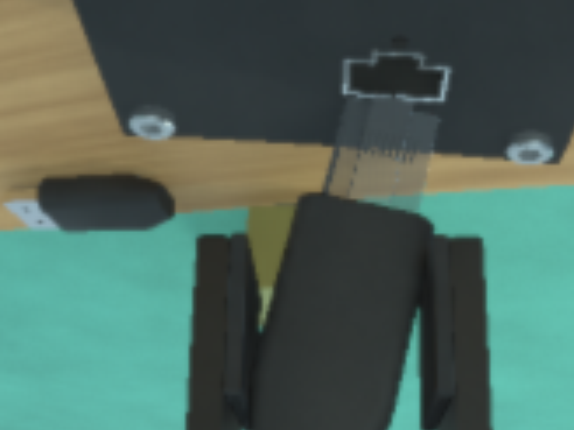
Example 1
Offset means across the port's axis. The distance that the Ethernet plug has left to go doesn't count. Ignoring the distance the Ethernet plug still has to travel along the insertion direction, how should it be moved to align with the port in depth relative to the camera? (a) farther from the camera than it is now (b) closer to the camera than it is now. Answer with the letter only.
b
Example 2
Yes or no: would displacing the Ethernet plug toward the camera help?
Yes
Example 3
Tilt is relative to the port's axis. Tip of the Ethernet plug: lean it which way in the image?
Left
